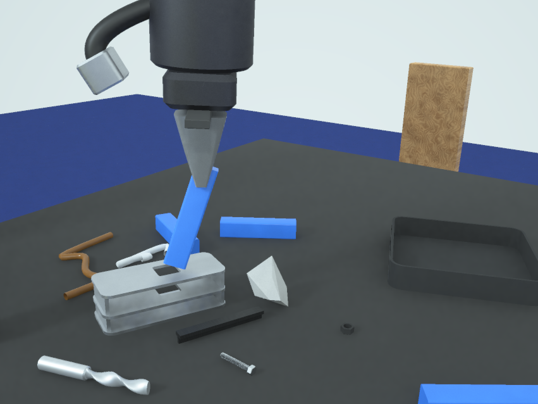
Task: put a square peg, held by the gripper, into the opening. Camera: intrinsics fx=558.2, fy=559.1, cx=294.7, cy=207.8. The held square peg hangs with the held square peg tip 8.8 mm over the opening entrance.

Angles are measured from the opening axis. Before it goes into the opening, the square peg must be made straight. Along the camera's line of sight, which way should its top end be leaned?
Toward the camera
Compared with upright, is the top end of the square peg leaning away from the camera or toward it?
away
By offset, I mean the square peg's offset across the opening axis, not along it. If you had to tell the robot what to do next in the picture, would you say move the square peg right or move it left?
I'd say move it left.
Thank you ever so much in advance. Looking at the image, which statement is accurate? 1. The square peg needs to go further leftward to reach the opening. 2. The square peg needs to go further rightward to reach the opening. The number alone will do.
1
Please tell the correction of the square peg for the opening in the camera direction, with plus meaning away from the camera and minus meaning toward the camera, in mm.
+7.1 mm
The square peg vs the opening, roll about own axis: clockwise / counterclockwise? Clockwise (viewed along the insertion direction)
Clockwise
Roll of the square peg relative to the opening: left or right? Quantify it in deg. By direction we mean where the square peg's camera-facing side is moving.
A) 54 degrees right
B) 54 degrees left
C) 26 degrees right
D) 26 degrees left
D
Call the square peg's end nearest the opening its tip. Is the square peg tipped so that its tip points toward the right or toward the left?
Its tip points toward the left.
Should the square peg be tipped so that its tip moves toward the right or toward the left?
Its tip should move toward the right.
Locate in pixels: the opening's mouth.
[166, 269]
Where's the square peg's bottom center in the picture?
[175, 263]
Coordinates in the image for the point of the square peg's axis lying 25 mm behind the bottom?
[184, 235]
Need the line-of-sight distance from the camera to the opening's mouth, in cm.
48.3 cm
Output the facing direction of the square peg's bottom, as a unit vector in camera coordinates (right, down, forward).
[-0.34, 0.93, 0.16]
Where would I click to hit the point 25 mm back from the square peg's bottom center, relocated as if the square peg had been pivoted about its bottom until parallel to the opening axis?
[174, 235]
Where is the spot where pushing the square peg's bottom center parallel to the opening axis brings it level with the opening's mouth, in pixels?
[175, 272]
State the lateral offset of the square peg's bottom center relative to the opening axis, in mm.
10.1
